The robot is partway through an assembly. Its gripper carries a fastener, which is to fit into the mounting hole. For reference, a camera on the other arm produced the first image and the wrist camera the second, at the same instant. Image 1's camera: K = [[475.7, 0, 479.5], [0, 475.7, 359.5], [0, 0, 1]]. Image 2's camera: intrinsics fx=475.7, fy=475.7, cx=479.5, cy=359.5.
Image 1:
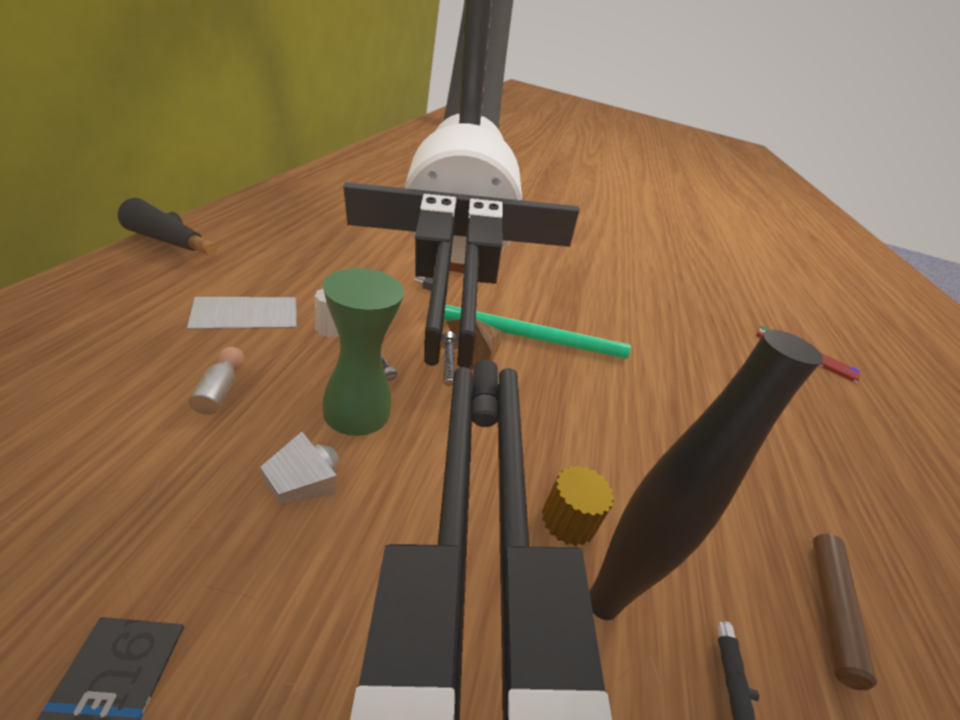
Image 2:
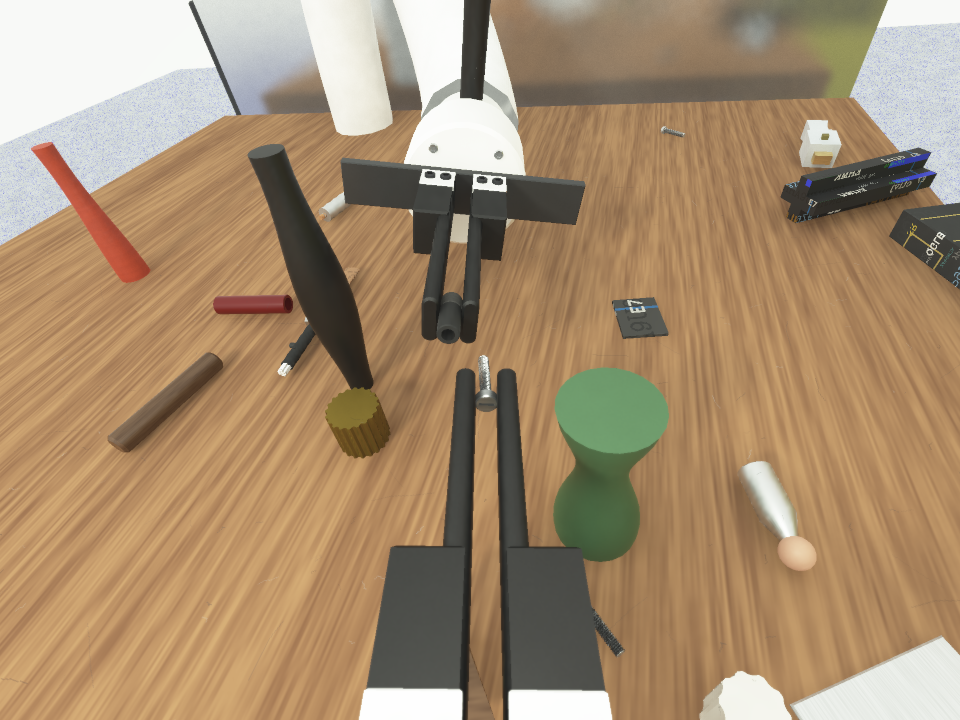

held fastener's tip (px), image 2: [483, 359]
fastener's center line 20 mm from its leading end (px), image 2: [485, 395]
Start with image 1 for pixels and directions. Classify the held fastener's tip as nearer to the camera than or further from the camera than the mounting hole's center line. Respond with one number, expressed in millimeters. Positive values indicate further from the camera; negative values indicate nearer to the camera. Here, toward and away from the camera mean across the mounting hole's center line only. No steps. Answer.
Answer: +9.9
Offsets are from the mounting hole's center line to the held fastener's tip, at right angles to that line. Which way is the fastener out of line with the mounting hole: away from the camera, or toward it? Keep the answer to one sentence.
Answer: It is out of line away from the camera.
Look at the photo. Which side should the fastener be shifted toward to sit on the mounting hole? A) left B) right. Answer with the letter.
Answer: B
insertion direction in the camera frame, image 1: [-0.02, 0.69, -0.72]
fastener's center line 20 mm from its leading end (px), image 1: [449, 346]
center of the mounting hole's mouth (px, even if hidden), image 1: [485, 367]
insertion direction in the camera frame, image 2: [0.01, -0.62, 0.79]
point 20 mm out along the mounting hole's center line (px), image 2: [444, 370]
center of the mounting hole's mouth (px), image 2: [448, 334]
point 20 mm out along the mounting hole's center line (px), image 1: [486, 330]
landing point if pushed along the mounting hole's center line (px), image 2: [483, 357]
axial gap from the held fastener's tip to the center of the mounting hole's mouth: 0.8 mm
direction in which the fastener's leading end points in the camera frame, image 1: [0.03, 0.70, -0.71]
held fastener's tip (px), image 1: [448, 383]
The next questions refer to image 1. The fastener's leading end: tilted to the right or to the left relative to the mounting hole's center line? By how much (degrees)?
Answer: right, 3 degrees
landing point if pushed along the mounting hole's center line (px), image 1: [448, 384]
